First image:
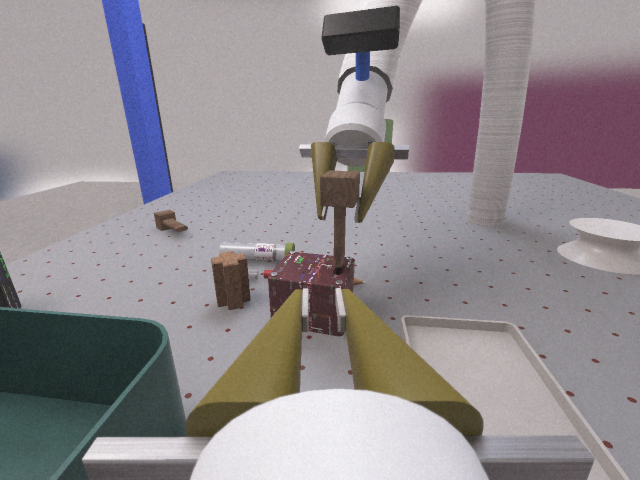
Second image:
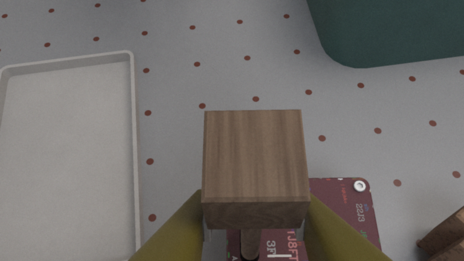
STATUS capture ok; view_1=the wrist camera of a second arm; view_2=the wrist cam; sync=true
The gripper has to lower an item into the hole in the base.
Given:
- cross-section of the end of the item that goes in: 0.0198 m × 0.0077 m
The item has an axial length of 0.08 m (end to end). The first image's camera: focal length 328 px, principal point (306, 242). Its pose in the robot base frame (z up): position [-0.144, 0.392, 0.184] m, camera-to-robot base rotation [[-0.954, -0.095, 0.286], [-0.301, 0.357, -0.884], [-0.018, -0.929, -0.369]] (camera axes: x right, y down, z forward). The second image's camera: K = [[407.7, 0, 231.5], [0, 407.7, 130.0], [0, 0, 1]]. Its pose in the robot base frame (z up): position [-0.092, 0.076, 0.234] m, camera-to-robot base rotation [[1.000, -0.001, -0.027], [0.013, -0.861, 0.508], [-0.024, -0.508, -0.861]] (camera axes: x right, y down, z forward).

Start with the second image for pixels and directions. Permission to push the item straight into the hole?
Yes. It's lined up and straight, so push it straight in.
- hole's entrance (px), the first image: (339, 269)
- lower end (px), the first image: (339, 262)
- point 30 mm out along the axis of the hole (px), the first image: (339, 239)
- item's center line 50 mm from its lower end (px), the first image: (340, 209)
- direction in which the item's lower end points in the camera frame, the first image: [0.02, 0.93, 0.37]
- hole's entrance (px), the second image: (249, 241)
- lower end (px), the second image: (249, 236)
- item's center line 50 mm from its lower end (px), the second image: (251, 193)
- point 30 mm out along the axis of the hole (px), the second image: (250, 220)
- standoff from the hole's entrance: 7 mm
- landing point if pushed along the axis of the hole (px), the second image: (249, 241)
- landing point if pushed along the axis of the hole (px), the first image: (339, 269)
